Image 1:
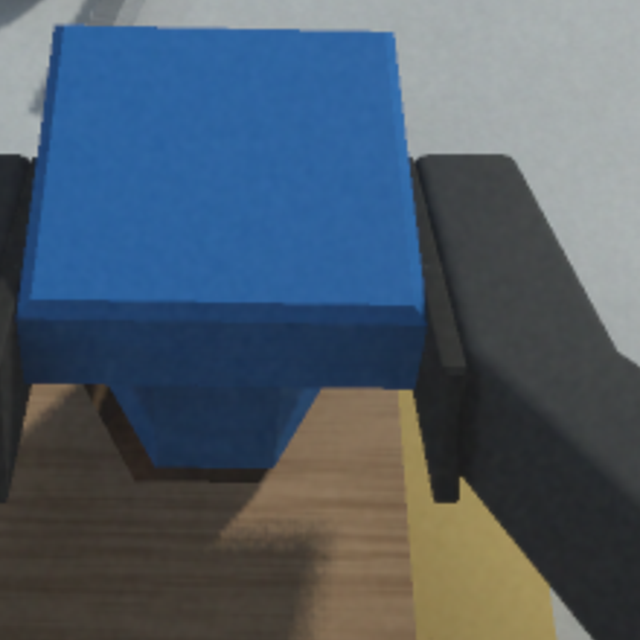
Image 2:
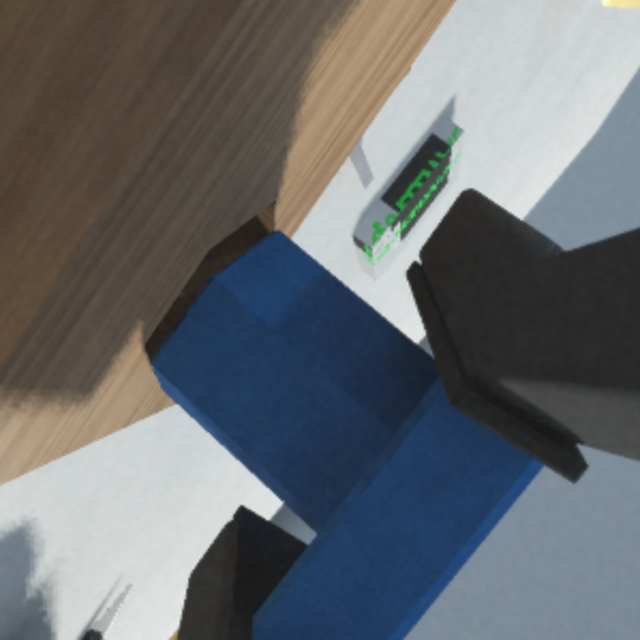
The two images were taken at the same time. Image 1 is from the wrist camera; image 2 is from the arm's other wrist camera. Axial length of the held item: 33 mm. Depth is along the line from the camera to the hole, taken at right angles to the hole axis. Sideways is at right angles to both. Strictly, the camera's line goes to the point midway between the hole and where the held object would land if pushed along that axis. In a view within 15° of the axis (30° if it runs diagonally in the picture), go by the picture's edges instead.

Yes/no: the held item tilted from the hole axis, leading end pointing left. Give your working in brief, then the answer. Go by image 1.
Leading end at (215, 379)
30 mm back along its center line: (223, 176)
If it were straight, that would be at (212, 170)
The difference has a component of 10.4 px right
At about 12.44 px/mm, that's 10.4 / 12.44 = 0.8 mm
Its tail end leans asin(0.8 / 30) = 2° that way, so its leading end points left
So: Yes
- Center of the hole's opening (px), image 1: (200, 385)
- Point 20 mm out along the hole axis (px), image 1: (197, 255)
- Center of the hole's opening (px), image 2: (214, 289)
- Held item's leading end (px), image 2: (216, 308)
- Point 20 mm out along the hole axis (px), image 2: (369, 414)
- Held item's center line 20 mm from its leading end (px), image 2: (367, 441)
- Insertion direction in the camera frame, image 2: [-0.77, -0.57, 0.28]
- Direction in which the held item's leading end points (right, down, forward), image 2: [-0.75, -0.59, 0.29]
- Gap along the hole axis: 1.4 mm
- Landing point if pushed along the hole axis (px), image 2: (206, 300)
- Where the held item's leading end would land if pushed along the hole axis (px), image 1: (215, 387)

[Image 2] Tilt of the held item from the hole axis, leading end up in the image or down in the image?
Up

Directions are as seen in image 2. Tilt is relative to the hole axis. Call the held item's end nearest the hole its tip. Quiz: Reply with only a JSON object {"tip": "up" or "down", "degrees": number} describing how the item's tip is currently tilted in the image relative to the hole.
{"tip": "up", "degrees": 2}
